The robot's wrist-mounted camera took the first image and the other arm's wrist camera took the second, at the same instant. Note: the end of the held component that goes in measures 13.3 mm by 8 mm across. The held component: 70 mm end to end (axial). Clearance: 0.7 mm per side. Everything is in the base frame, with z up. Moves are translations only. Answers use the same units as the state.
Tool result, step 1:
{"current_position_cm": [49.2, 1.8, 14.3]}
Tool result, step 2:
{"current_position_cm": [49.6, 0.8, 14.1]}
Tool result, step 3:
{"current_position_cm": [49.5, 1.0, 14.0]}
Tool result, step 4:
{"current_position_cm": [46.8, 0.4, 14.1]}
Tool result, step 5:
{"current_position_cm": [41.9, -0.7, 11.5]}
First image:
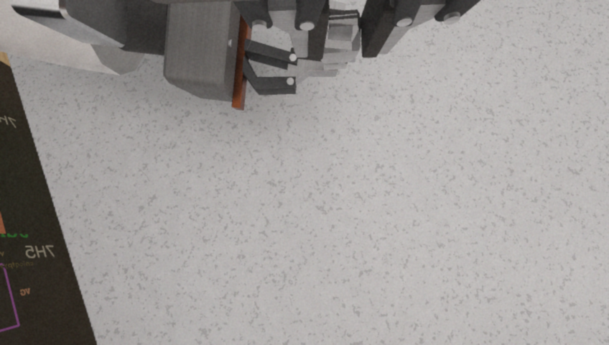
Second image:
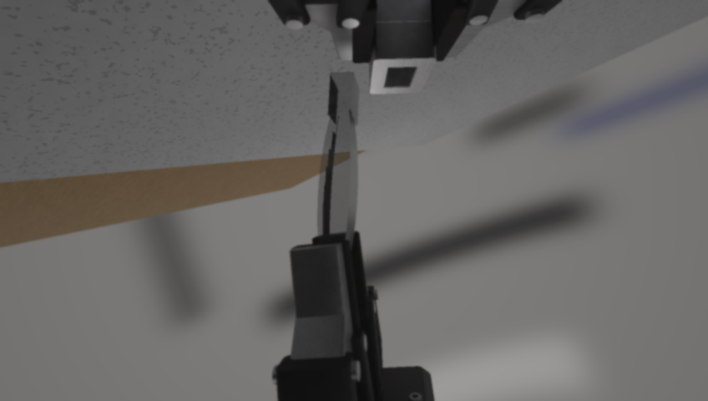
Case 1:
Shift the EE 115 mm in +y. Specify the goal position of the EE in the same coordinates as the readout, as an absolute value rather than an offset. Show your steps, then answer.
Now at [41.9, -0.7, 11.5]
Move by [0.0, 11.5, 0.0]
x: 41.9 + 0.0 = 41.9
y: -0.7 + 11.5 = 10.8
z: 11.5 + 0.0 = 11.5
Answer: [41.9, 10.8, 11.5]

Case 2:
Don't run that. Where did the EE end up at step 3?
[49.5, 1.0, 14.0]
